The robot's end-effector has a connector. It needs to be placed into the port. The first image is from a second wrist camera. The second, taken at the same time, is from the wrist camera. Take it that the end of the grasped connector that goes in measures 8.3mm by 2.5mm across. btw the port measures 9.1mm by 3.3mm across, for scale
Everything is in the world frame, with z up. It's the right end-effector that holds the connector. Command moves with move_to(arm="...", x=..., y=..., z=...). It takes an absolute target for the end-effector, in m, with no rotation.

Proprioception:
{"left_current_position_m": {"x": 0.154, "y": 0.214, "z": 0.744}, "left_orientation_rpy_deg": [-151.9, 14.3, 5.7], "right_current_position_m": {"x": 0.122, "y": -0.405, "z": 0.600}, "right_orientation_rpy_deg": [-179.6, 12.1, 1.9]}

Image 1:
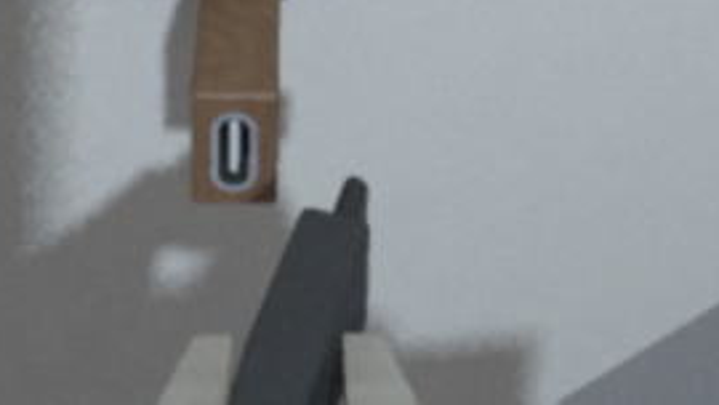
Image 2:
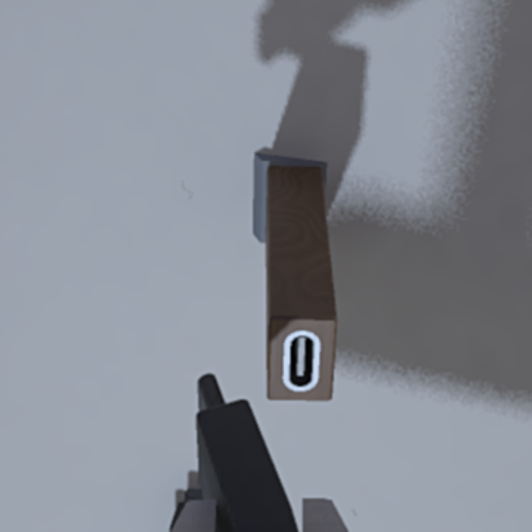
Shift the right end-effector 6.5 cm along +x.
move_to(arm="right", x=0.187, y=-0.405, z=0.600)
